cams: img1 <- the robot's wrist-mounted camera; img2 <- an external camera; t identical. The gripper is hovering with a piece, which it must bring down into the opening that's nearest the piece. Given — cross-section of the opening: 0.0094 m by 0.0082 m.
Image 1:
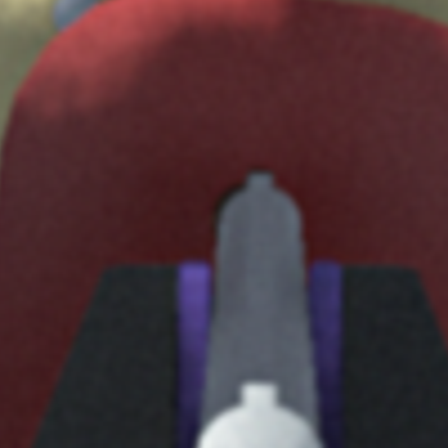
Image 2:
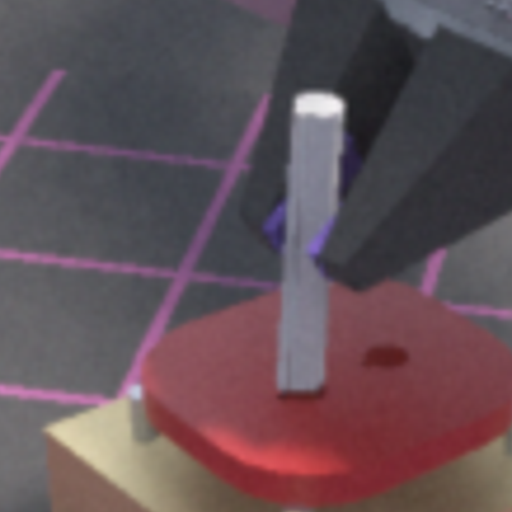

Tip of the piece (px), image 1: [260, 225]
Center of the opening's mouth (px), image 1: [252, 221]
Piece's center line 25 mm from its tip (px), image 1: [259, 312]
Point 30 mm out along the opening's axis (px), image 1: [260, 307]
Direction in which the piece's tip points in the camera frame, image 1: [0.00, -0.30, 0.95]
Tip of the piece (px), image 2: [301, 379]
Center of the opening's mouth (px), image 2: [304, 389]
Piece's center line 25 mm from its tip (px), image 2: [309, 254]
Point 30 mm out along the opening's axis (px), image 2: [304, 240]
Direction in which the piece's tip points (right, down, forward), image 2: [-0.15, 0.81, 0.57]
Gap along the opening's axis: 2 mm
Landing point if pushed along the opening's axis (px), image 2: [301, 388]
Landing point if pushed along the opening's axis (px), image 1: [259, 220]

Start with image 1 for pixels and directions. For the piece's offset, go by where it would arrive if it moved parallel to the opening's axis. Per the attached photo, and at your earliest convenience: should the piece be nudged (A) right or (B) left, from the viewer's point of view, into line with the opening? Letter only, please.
B

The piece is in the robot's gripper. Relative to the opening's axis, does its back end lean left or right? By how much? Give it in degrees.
1 degree left

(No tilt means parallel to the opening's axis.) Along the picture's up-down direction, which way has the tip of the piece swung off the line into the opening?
Upward

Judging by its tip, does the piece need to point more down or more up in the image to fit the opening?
down

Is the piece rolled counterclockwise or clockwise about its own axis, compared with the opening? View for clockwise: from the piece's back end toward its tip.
Counterclockwise

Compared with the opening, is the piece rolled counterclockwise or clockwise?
Counterclockwise
